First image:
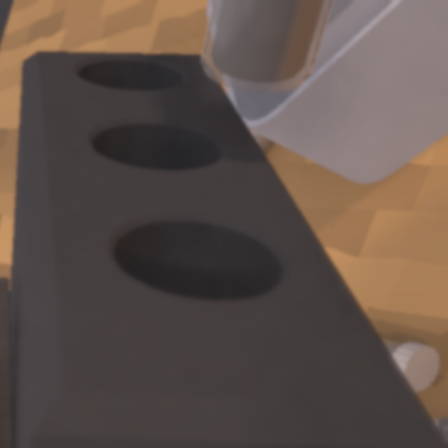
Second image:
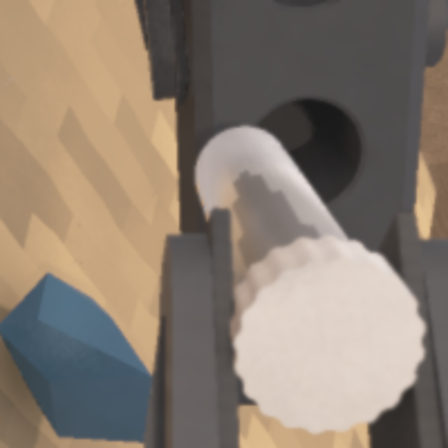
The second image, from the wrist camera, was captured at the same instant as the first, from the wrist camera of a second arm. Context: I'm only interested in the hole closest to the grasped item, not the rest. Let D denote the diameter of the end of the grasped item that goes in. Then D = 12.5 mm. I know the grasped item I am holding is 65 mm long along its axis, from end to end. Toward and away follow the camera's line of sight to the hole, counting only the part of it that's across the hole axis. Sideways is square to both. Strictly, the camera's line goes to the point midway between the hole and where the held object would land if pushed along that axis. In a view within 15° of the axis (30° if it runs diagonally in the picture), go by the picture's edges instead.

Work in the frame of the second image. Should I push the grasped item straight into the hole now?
Not yet. Tilt the grasped item's rear end 3 deg to the left and 5 deg away from the viewer, pivoting on its tip. Shift the grasped item 8 mm to the right and 5 mm away from the viewer. Then push it straight in.
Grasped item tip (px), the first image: (254, 72)
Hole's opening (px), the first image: (156, 142)
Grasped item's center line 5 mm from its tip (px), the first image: (264, 29)
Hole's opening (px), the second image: (303, 157)
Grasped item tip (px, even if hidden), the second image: (241, 172)
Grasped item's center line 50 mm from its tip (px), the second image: (300, 290)
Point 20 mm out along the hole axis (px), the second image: (327, 205)
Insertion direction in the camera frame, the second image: [0.05, -0.48, 0.87]
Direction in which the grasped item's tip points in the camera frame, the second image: [0.04, -0.40, 0.91]
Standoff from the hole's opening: 9 mm
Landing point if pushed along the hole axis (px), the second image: (234, 151)
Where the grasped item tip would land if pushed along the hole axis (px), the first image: (236, 149)
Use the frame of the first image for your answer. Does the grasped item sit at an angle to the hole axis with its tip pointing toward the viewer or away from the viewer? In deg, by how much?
Away, 5 deg
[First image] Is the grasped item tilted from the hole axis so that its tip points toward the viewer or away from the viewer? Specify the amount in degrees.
Away, 5 deg
